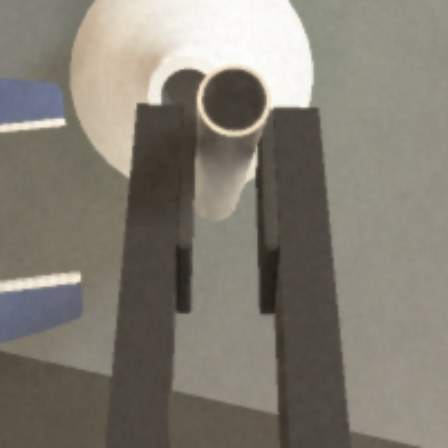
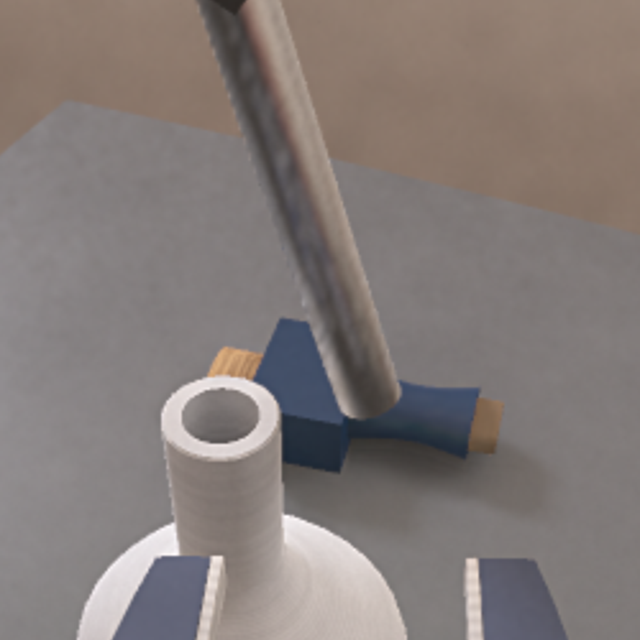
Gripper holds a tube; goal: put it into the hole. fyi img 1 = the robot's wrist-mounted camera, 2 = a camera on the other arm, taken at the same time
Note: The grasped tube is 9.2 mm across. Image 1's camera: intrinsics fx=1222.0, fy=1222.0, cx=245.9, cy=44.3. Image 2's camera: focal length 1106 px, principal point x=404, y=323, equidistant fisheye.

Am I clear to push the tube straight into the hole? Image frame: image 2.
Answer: No. Tilt the tube's back end 16.4 deg right and 4.1 deg to the near side, pivoting on its tip. Shift the tube 21.2 mm left and 1.7 mm to the near side. Then slide it straight in.
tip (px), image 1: x=215, y=198
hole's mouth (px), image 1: x=188, y=95
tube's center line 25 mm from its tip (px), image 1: x=218, y=181
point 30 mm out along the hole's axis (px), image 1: x=185, y=110
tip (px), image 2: x=369, y=396
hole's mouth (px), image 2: x=220, y=415
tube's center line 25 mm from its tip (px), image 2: x=322, y=255
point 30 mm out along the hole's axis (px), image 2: x=209, y=245
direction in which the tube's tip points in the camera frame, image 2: [0.23, 0.77, 0.59]
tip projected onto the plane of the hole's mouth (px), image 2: x=369, y=406
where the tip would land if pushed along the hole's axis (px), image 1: x=214, y=196
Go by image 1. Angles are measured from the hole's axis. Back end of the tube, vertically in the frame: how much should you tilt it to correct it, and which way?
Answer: 16.8°, down
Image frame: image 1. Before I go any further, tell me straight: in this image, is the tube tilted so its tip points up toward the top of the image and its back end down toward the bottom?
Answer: No
